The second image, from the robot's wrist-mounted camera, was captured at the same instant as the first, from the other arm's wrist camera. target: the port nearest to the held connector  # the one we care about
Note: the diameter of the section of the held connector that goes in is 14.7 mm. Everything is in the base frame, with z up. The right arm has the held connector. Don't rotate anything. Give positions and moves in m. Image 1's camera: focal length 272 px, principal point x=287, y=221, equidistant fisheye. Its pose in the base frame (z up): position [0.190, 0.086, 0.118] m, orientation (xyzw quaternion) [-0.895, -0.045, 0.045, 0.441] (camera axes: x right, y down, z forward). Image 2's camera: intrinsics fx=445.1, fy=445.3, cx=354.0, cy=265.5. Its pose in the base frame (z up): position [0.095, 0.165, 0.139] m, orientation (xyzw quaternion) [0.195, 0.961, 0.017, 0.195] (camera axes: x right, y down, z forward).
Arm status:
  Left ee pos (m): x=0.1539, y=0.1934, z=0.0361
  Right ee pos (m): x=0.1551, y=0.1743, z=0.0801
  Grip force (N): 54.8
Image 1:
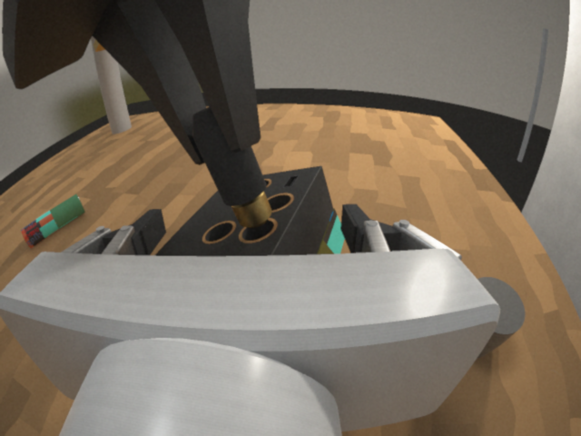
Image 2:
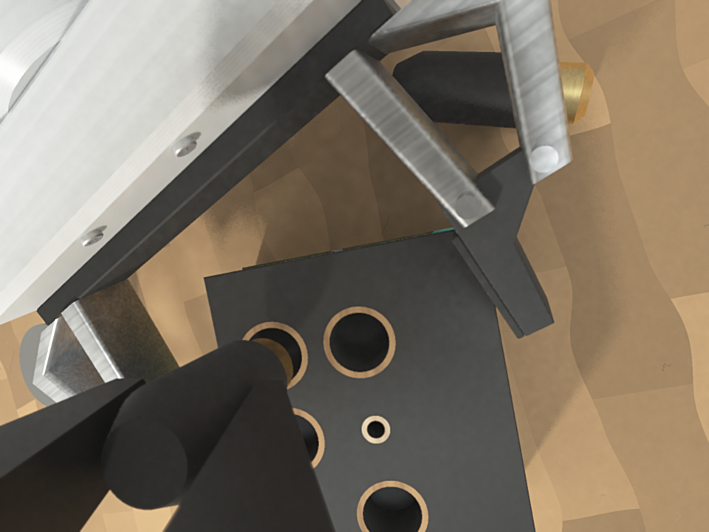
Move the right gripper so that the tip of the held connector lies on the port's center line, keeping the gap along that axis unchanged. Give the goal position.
x=0.1540, y=0.1733, z=0.0799
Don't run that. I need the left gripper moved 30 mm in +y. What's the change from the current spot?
x=0.0000, y=0.0300, z=0.0000
